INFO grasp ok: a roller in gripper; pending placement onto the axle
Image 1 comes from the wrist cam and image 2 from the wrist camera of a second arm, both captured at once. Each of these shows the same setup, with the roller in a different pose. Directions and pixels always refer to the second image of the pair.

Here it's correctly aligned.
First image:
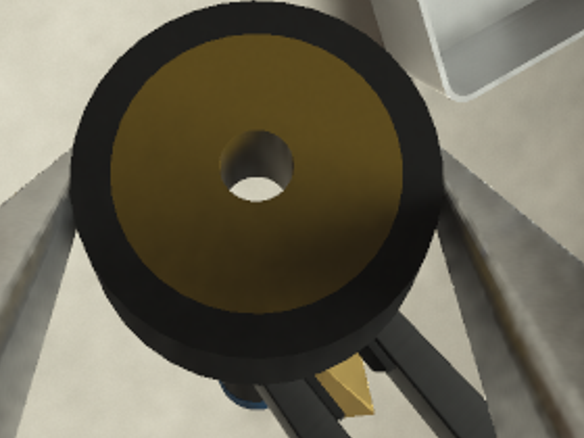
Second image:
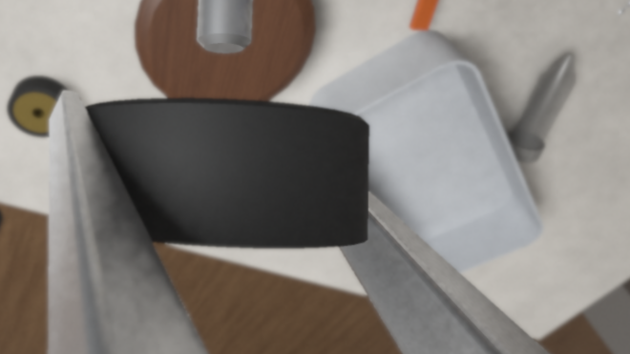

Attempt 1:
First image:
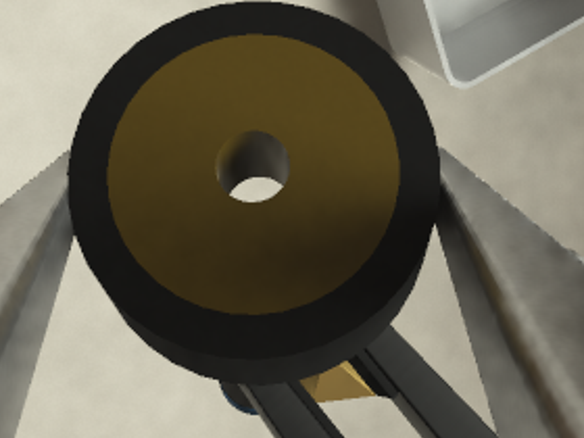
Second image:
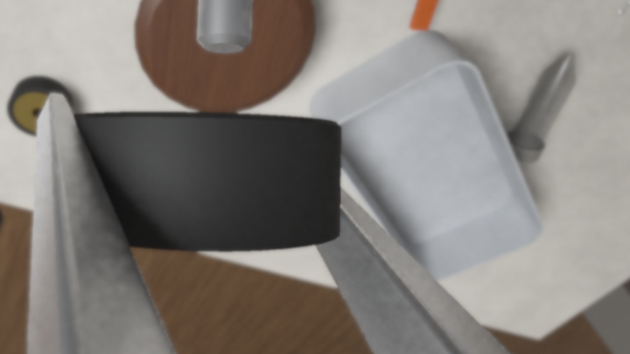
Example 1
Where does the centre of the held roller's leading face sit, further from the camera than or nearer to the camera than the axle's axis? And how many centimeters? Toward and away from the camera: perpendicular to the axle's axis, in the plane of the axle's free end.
further, 0.34 cm
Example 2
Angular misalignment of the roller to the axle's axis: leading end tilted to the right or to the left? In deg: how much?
left, 1°
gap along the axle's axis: 1.16 cm
